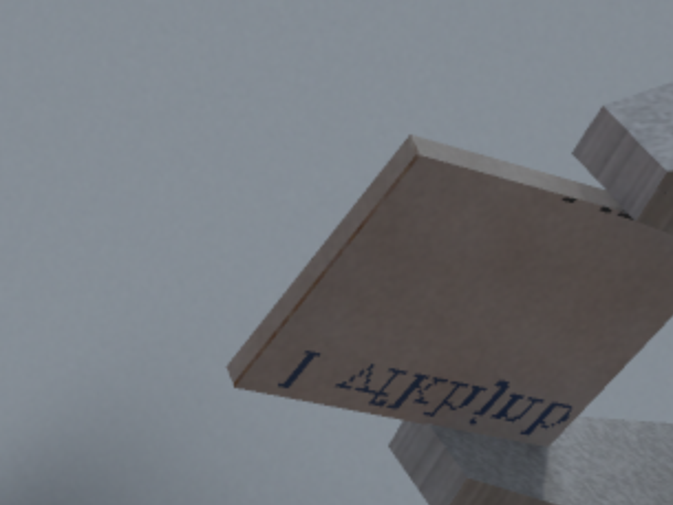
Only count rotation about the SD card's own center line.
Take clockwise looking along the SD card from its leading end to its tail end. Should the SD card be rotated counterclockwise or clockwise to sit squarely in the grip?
Counterclockwise
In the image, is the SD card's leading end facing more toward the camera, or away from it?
Toward
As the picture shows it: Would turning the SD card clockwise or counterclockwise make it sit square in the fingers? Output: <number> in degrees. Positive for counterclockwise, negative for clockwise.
11
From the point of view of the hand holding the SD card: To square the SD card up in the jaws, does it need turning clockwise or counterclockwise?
Clockwise
